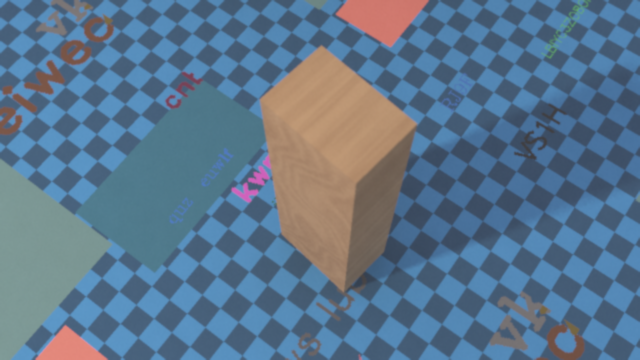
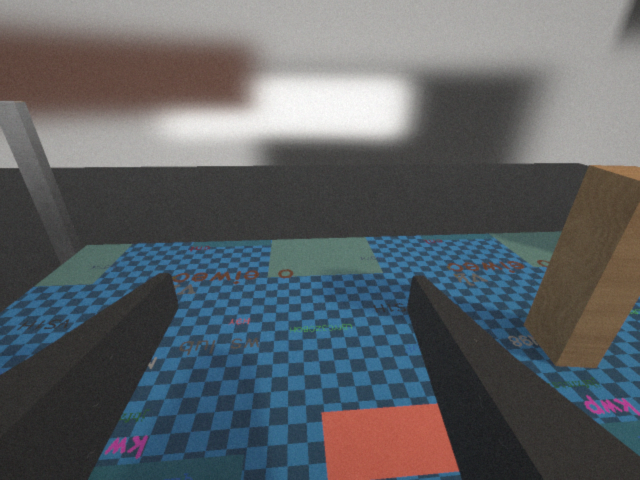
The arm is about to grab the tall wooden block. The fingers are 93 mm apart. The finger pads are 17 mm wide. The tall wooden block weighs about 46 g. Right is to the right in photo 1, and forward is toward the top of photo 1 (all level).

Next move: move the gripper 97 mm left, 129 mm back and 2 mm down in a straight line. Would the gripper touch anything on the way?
No
